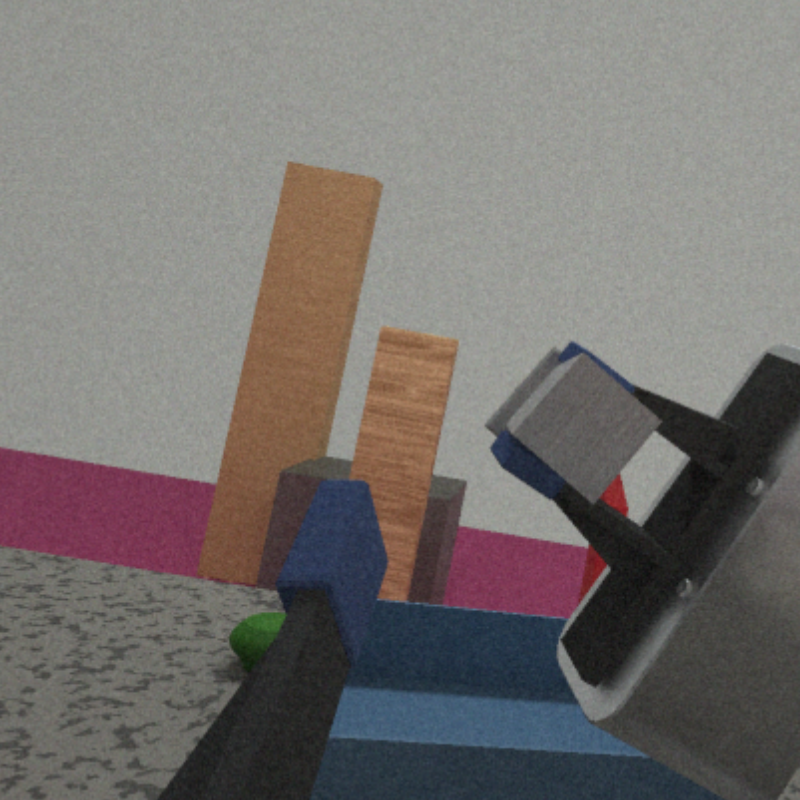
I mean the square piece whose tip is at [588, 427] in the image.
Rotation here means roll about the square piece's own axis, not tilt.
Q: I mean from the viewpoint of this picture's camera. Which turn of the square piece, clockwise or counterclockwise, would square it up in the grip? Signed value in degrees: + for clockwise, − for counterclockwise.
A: -4
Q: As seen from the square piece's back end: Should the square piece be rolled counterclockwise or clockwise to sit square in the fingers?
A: clockwise
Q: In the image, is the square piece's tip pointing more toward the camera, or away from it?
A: toward
